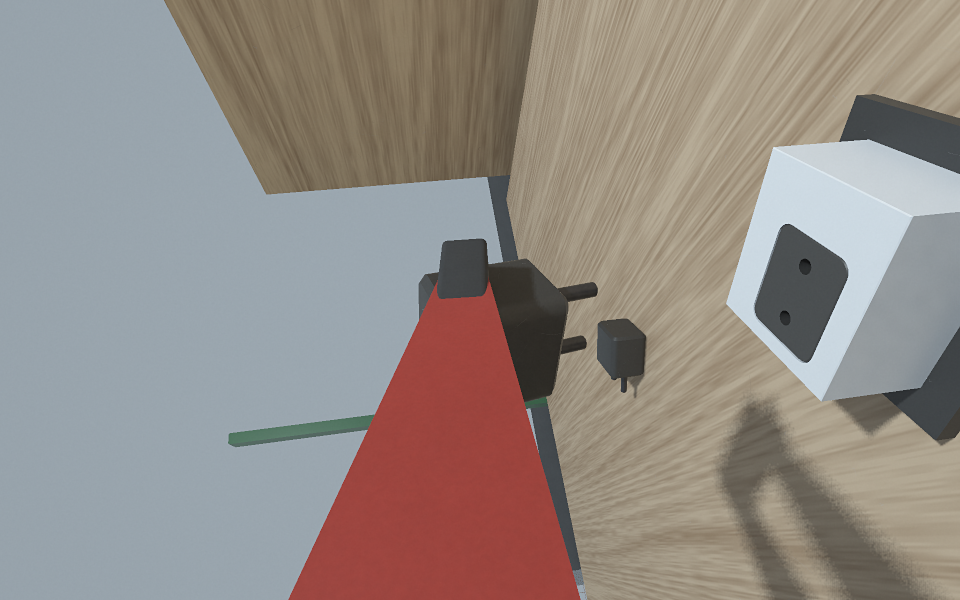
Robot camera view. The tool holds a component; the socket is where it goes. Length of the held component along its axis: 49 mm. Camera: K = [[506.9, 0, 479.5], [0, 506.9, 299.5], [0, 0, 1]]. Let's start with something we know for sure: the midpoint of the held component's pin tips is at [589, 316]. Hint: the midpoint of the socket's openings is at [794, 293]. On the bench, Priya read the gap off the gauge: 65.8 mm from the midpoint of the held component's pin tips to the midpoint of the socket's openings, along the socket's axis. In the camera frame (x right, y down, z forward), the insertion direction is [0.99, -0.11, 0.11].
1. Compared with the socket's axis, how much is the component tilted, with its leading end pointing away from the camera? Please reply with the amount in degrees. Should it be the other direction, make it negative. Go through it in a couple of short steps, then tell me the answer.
If it were straight, the component would be seen about 72° from end-on
It's seen about 58° from end-on
Its back end leans 72 - 58 = 14° towards the camera, so its leading end points away from the camera
So: 14

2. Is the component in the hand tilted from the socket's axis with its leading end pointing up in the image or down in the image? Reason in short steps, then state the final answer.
Leading end at [589, 316]
20 mm back along its center line: [528, 329]
If it were straight, that would be at [522, 323]
The difference has a component of 5.8 px down in the image
At about 3.5 px/mm, that's 5.8 / 3.5 = 1.7 mm
Its back end leans asin(1.7 / 20) = 5° that way, so its leading end points up in the image
So: up
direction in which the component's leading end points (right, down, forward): [0.92, -0.17, 0.34]
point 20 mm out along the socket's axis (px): [734, 300]
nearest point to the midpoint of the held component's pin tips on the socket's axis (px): [589, 316]
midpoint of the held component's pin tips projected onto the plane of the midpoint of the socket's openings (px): [794, 293]
